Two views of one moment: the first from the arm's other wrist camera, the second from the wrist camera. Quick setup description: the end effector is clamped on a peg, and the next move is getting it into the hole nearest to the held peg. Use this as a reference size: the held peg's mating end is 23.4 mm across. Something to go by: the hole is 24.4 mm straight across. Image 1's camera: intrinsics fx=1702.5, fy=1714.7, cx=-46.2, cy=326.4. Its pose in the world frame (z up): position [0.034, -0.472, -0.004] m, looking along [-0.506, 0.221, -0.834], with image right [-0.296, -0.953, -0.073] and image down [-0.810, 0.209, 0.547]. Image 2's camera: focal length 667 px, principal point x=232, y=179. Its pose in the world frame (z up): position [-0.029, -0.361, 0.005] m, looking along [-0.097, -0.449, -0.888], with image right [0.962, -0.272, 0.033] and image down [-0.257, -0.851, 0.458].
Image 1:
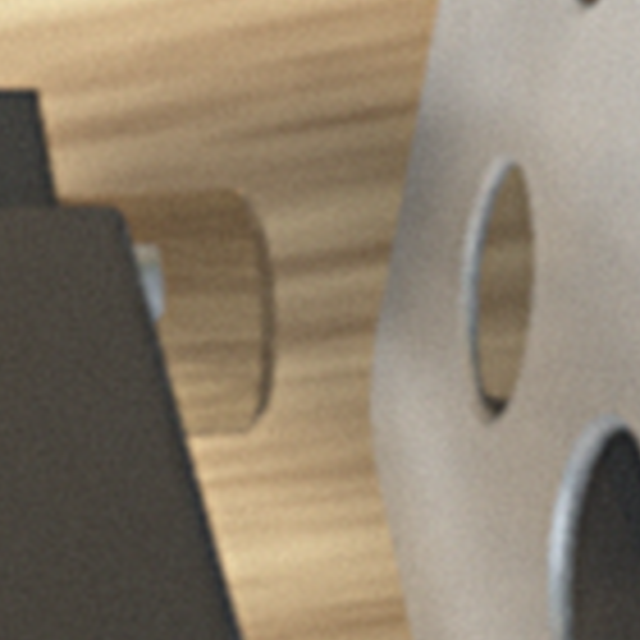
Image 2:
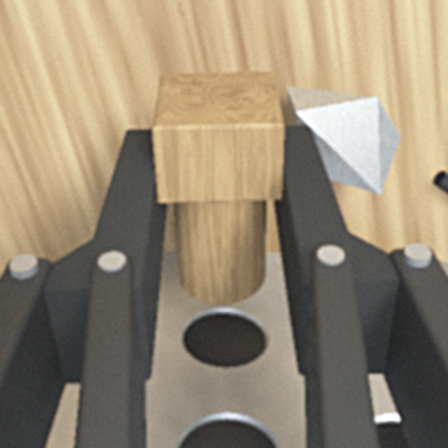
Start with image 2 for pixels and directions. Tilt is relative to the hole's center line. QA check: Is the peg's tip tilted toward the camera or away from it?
The tip is tilted 6° away from the camera.
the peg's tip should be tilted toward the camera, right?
yes
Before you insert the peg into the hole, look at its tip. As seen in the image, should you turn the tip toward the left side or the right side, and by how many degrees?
The left side, 3 degrees
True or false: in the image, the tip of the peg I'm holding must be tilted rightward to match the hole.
False
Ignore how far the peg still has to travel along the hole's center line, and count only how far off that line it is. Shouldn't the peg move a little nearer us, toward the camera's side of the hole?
No
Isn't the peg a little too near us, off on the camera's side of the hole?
Yes
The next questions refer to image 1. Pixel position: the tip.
x=255, y=310
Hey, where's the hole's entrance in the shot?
x=494, y=289
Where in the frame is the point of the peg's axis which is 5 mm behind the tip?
x=203, y=312
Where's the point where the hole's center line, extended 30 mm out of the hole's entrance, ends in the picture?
x=180, y=271
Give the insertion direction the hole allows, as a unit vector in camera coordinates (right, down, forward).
[1.00, 0.06, -0.05]
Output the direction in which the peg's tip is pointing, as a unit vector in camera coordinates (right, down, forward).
[1.00, -0.05, 0.00]
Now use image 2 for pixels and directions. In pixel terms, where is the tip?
x=222, y=278
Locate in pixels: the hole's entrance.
x=224, y=336
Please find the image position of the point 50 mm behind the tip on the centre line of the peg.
x=218, y=113
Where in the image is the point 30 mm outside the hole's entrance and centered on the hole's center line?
x=229, y=249
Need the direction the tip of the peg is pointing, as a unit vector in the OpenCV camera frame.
[0.01, 0.84, 0.55]
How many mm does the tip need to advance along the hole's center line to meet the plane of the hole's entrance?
22.8 mm
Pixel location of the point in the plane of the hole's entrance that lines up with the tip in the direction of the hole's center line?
x=219, y=344
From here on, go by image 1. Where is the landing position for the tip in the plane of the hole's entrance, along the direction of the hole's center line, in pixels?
x=497, y=324
